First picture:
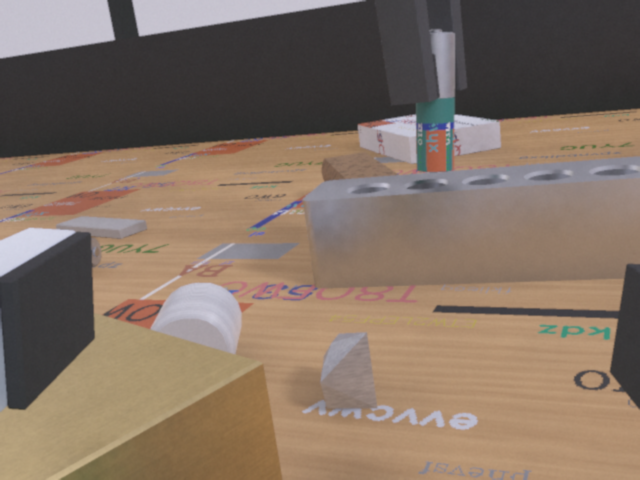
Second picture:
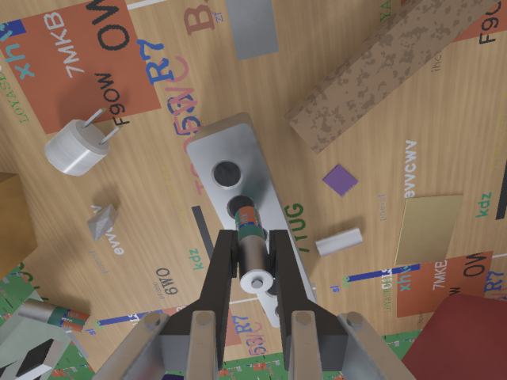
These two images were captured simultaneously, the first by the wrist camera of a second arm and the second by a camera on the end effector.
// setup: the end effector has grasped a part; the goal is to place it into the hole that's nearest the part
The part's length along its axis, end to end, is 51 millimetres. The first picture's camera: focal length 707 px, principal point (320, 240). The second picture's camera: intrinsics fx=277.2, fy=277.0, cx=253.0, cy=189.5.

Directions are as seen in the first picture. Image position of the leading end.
(435, 169)
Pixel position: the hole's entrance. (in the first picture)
(425, 184)
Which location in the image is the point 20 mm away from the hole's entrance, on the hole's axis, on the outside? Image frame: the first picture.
(421, 131)
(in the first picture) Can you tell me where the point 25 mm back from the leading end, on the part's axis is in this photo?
(435, 103)
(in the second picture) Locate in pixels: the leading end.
(247, 216)
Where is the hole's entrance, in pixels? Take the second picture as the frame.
(241, 208)
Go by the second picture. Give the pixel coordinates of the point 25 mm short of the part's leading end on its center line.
(251, 244)
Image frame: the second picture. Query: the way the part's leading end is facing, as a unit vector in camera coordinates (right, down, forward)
[-0.10, -0.47, 0.88]
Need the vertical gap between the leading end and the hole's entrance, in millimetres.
5
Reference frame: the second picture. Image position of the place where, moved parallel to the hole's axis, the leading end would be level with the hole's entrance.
(247, 212)
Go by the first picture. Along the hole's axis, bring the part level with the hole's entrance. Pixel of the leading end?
(436, 182)
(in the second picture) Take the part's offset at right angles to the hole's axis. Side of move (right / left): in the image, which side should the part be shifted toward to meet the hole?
Left
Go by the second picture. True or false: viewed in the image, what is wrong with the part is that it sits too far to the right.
True
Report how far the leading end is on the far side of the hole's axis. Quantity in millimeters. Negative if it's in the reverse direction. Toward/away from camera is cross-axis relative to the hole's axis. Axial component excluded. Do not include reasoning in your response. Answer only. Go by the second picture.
3
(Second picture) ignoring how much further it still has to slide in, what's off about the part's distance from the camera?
it's too far
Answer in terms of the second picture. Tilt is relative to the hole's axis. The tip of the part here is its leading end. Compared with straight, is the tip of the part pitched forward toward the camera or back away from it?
The tip is pitched forward toward the camera.
